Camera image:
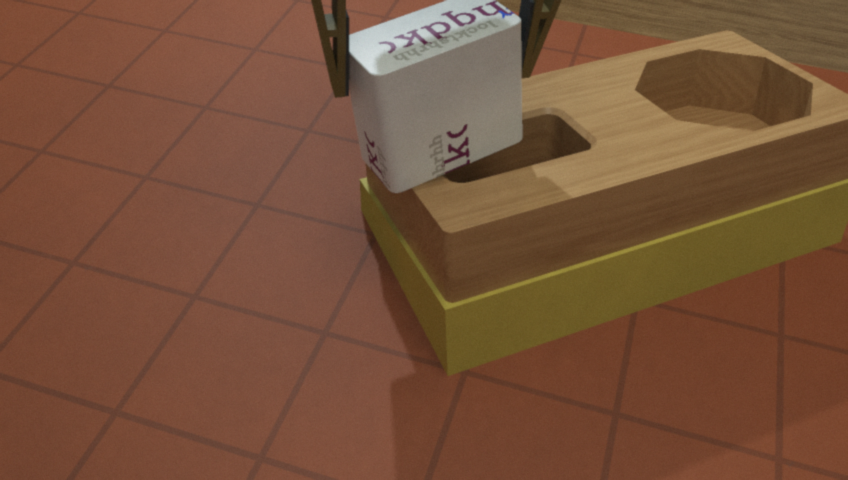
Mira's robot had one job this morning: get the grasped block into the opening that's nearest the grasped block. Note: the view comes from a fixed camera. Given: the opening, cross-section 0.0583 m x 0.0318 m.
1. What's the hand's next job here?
Tilt the grasped block's tail end 3 deg right and 6 deg away from the camera, pivoting on its leading end. Roll it 6 deg clockwise, as seen from its tail end. Move the grasped block 24 mm right and 9 mm away from the camera. Then guide it straight in.
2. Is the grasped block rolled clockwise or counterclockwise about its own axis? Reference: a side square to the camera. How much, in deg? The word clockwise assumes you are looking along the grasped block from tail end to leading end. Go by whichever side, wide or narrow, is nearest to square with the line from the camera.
counterclockwise, 26 deg
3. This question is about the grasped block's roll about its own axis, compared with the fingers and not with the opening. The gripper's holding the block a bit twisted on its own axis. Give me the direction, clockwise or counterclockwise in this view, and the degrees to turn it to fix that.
Clockwise, 13°
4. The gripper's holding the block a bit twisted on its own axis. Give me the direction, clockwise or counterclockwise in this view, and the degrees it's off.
Counterclockwise, 13°
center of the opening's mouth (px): (507, 142)
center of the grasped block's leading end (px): (442, 147)
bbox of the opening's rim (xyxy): [419, 107, 597, 182]
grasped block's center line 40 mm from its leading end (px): (432, 51)
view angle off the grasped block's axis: 53 deg
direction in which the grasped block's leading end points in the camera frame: [0.09, 0.72, 0.69]
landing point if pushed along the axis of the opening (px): (442, 155)
